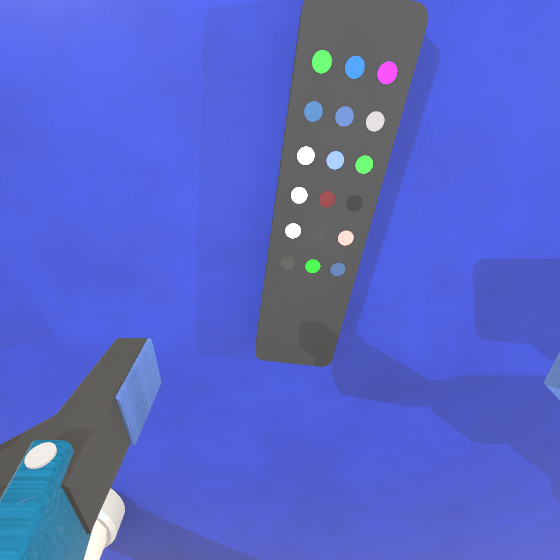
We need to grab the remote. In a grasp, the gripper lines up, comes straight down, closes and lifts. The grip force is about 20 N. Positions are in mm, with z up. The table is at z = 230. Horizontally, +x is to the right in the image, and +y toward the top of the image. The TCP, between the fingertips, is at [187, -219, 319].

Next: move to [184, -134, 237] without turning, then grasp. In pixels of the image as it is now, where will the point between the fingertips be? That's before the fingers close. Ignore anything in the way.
[330, 32]

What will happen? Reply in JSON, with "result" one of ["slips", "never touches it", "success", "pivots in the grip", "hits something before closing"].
{"result": "success"}

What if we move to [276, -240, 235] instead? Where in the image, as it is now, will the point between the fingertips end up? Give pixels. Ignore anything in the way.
[490, 280]

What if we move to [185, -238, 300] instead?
[334, 364]
